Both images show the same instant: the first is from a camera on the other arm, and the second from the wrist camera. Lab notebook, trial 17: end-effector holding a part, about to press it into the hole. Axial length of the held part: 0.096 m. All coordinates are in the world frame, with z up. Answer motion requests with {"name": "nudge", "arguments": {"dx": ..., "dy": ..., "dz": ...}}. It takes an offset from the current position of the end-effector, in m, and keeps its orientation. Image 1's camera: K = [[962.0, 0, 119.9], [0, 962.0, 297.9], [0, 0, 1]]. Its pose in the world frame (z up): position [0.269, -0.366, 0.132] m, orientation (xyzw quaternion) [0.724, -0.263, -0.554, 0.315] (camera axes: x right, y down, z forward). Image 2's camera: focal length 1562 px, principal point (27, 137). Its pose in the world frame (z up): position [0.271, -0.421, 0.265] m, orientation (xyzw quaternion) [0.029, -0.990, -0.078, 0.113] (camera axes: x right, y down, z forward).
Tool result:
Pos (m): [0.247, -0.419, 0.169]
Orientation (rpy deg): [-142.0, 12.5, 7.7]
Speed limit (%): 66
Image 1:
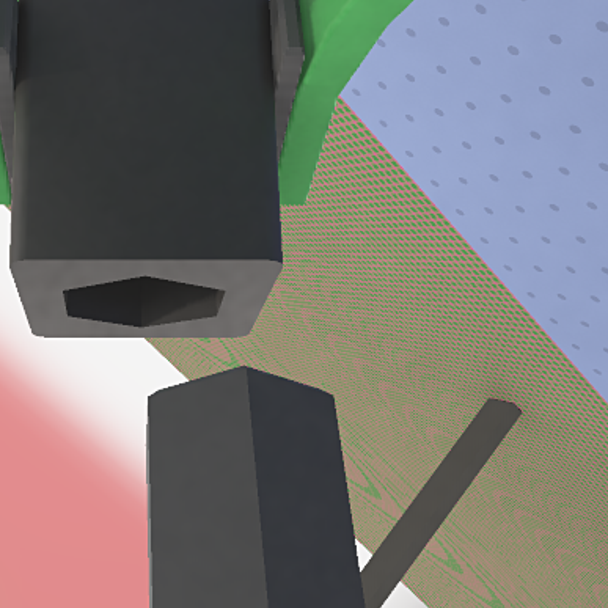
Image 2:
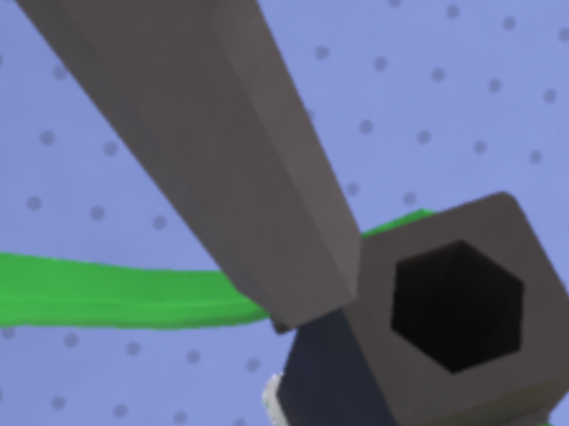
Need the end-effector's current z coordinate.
0.169 m
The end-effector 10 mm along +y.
{"name": "nudge", "arguments": {"dx": 0.000, "dy": 0.010, "dz": 0.000}}
